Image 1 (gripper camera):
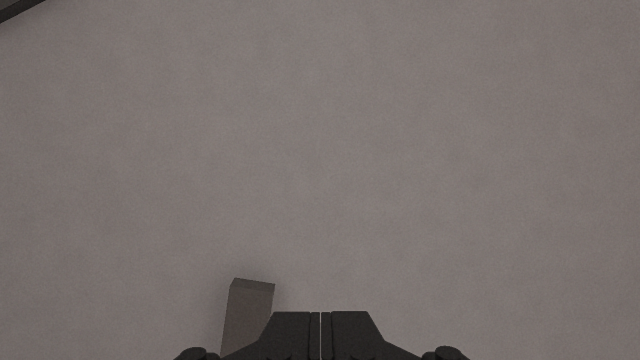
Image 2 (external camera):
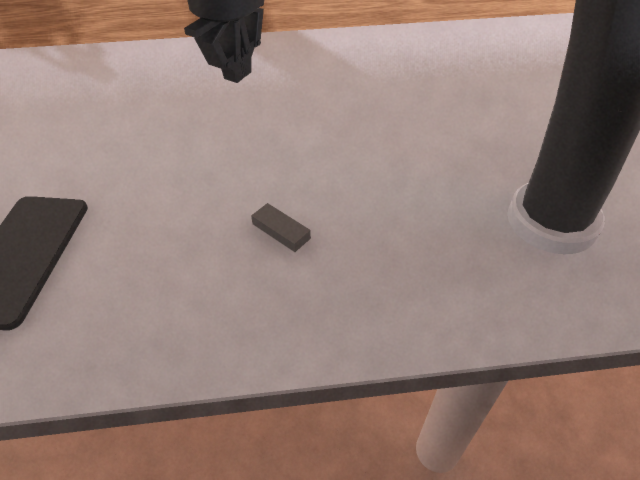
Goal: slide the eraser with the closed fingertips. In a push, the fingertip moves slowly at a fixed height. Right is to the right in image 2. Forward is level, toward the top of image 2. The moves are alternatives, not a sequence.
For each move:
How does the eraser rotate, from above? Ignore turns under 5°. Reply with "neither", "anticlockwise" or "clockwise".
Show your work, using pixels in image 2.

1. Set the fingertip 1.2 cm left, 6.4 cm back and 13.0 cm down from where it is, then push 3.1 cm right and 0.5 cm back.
Center of mass: [280, 227]
Path: [236, 222] to [265, 225]
The line of the push goes through the center of mass.
The fingertip meets that side 58° from head-on, so it slides along it, and the force ends up left of the center of mass.
That turns it clockwise.
Answer: clockwise

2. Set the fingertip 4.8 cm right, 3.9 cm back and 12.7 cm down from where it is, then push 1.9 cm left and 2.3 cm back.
Center of mass: [280, 227]
Path: [294, 203] to [275, 218]
Looking along the push, its line passes 1.1 cm right of the center of mass.
Pushing on the right turns it counterclockwise.
Answer: anticlockwise
